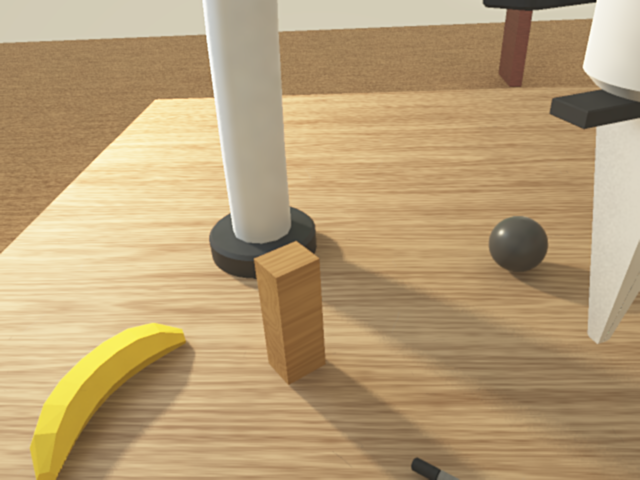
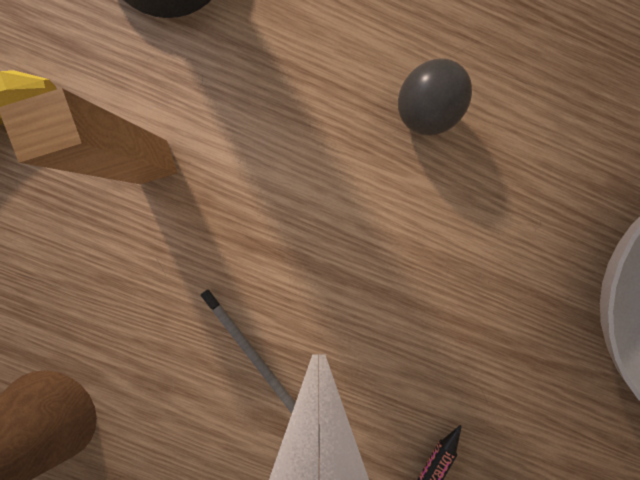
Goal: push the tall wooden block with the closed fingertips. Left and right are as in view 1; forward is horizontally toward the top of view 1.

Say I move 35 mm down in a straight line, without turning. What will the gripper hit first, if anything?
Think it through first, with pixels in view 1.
Path of the gripper's tip: [597, 339] to [581, 391]
Height above the table: 72 mm to 37 mm
Nothing is in the way.
Answer: Nothing
